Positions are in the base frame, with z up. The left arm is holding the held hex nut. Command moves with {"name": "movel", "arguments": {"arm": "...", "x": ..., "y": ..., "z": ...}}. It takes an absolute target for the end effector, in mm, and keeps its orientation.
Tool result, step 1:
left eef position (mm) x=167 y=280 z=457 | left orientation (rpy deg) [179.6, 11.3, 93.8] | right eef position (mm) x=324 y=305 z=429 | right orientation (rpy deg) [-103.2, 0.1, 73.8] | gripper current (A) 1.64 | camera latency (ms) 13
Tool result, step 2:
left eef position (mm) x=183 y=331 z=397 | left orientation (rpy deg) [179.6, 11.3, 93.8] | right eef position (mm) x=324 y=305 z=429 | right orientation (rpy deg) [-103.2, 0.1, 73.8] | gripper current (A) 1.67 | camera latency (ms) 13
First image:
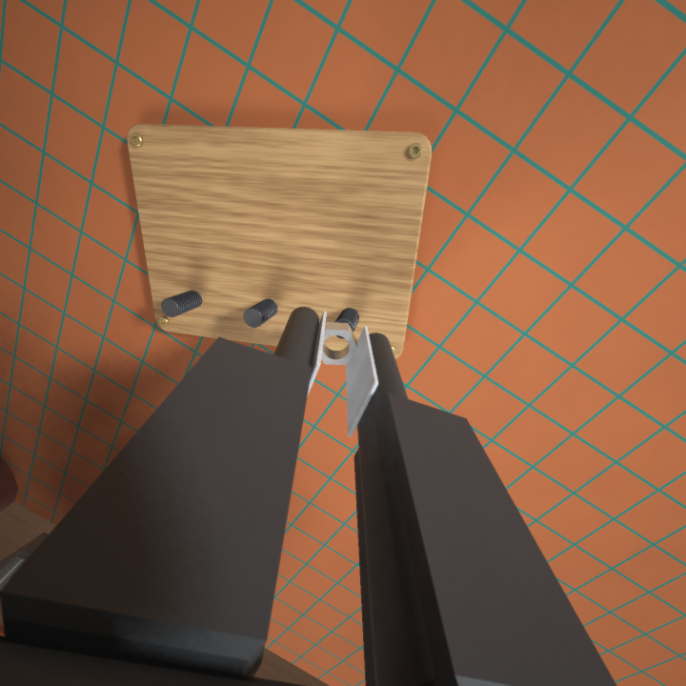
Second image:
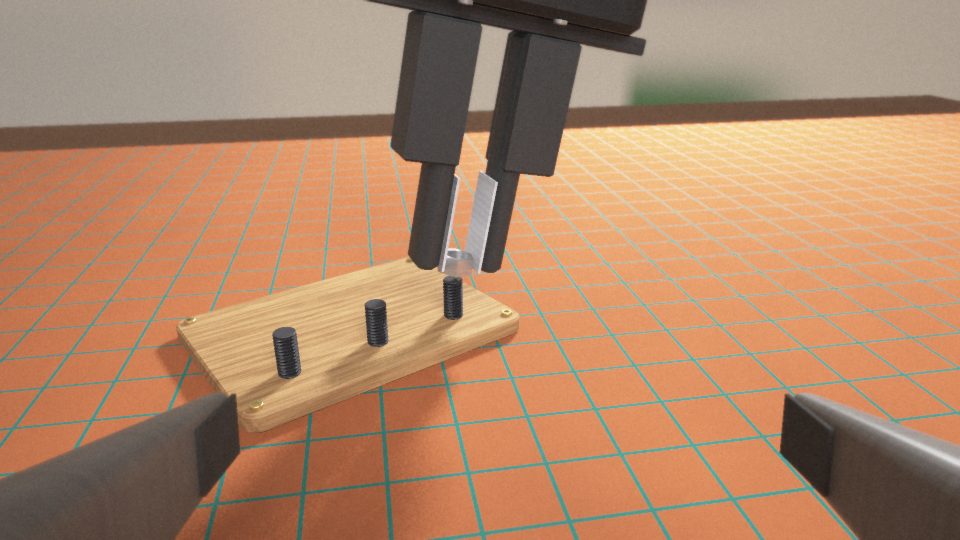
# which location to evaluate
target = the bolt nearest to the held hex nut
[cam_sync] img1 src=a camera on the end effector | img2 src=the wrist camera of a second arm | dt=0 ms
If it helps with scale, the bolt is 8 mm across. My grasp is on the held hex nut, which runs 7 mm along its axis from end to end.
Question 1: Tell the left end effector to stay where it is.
{"name": "movel", "arguments": {"arm": "left", "x": 183, "y": 331, "z": 397}}
